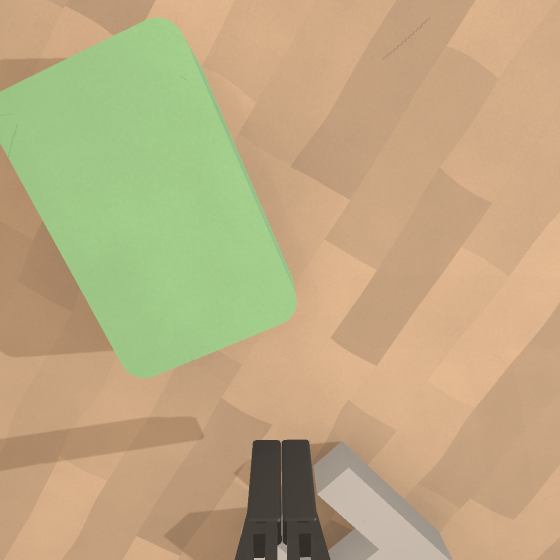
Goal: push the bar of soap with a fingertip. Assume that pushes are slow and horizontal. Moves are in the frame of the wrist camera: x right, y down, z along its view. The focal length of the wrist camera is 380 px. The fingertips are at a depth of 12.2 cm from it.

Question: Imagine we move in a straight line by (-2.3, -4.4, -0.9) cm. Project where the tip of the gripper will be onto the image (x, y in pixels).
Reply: (205, 316)

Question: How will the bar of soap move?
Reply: It slides along with almost no turn.

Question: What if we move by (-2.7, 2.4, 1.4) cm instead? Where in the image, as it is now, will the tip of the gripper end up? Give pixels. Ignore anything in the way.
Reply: (206, 500)

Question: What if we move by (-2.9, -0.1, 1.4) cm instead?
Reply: (200, 428)

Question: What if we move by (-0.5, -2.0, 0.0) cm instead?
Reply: (266, 389)

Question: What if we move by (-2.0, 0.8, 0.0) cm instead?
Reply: (220, 475)

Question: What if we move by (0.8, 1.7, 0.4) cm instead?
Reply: (305, 498)

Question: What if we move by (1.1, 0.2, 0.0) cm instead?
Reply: (313, 457)
